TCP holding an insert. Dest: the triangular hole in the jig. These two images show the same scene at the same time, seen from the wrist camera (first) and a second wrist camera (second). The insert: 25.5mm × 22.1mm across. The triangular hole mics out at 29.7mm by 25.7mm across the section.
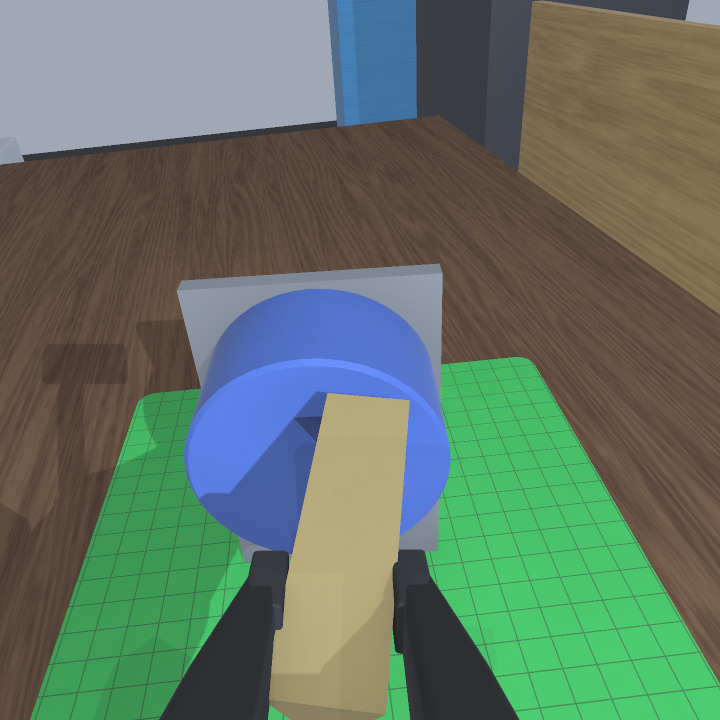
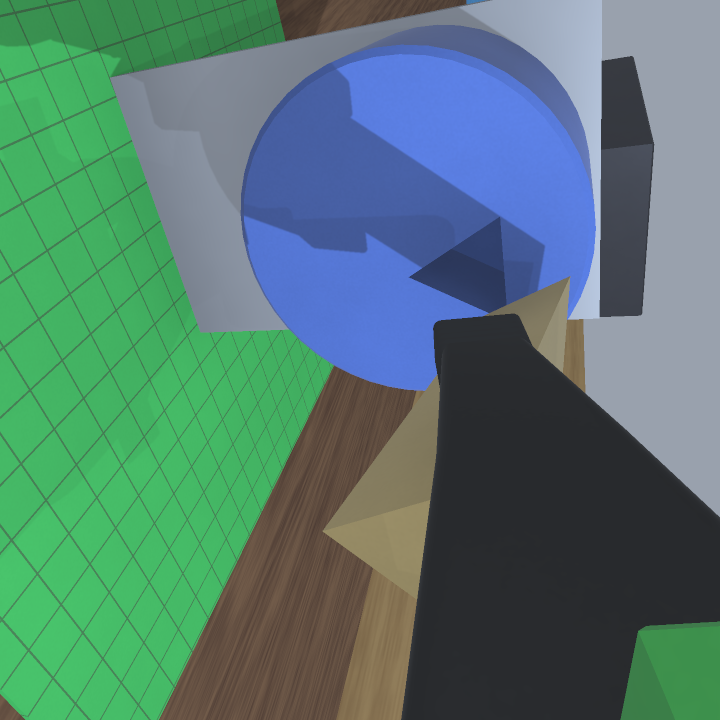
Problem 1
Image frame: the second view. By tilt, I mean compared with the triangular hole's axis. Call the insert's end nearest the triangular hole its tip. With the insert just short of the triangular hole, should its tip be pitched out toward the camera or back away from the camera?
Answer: Out toward the camera

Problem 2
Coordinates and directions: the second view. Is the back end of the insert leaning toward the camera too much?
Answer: Yes

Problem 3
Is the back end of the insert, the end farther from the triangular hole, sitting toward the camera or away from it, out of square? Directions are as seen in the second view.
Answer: Toward the camera

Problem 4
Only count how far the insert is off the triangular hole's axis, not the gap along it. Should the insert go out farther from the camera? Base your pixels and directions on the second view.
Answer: No

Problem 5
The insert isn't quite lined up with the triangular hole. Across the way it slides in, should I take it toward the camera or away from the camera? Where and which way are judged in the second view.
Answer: toward

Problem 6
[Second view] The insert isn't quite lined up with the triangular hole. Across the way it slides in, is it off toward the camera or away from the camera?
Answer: away

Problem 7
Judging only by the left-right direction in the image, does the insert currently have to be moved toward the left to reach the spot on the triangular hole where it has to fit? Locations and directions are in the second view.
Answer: Yes

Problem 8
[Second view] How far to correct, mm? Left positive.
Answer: 18.5 mm

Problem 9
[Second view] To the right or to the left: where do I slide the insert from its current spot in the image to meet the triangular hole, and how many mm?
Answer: To the left, 18.5 mm

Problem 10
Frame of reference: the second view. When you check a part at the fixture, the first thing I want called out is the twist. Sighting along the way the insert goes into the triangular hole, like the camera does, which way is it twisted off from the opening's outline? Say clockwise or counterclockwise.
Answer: clockwise

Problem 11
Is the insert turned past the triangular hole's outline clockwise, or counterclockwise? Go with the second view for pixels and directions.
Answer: clockwise

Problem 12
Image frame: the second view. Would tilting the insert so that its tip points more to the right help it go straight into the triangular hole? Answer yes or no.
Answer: no
